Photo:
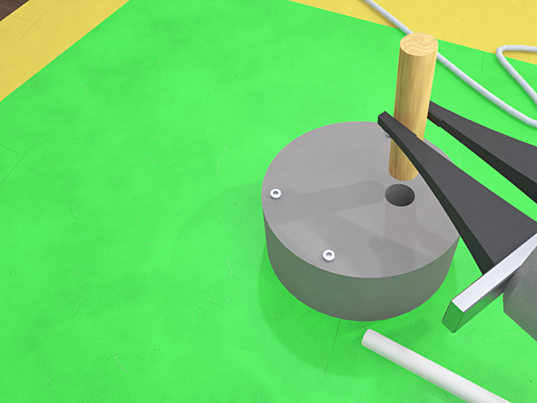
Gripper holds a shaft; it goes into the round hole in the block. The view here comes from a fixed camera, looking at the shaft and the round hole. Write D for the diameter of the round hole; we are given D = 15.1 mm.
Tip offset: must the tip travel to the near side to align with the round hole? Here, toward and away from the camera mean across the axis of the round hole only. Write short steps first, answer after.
Tip at [403, 169], round hole at [399, 195]
Gap along the axis ≈ 12.5 mm
Pushed straight in, it lands at [400, 185]
Its miss has a component of 9.0 px to the far side
Scale that way ≈ 1.48 px/mm
Offset = 9.0 / 1.48 = 6.1 mm
So: Yes
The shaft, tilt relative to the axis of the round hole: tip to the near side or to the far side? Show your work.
If it were straight, the shaft would be seen about 43° from end-on
It's seen about 41° from end-on
Its top leans 43 - 41 = 2° to the near side, so its tip points to the far side
So: Far side
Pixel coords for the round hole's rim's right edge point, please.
[414, 197]
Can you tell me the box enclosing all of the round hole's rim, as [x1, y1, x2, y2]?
[384, 183, 414, 206]
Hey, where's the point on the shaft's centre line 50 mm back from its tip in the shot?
[412, 92]
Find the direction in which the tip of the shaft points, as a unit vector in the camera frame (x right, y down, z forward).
[0.11, 0.61, 0.79]
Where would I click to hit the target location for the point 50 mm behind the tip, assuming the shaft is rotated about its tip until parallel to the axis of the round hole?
[417, 90]
